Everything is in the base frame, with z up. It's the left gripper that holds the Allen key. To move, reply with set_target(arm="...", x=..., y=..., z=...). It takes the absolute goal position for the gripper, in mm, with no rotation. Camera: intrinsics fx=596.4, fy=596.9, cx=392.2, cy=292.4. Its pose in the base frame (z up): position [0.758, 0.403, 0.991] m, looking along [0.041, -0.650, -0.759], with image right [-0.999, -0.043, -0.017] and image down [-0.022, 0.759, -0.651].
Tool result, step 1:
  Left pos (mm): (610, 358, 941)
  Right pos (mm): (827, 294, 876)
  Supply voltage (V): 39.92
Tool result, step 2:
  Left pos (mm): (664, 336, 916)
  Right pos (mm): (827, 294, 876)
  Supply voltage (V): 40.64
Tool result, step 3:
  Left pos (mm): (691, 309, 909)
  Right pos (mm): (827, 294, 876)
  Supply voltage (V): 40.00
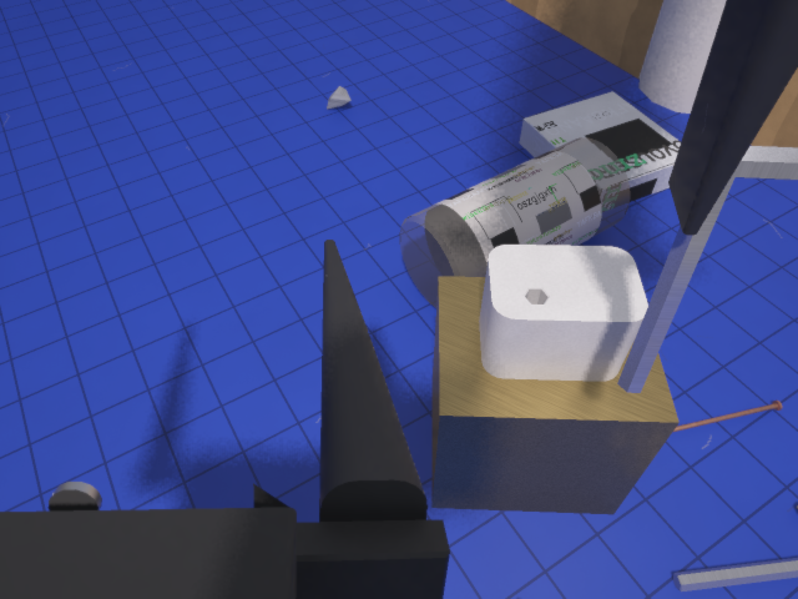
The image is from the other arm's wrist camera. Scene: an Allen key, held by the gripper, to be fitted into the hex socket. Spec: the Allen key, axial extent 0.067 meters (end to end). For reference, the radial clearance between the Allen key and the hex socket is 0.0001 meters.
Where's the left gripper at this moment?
(691, 309, 909)
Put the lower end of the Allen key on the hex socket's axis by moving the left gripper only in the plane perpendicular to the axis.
set_target(arm="left", x=711, y=276, z=909)
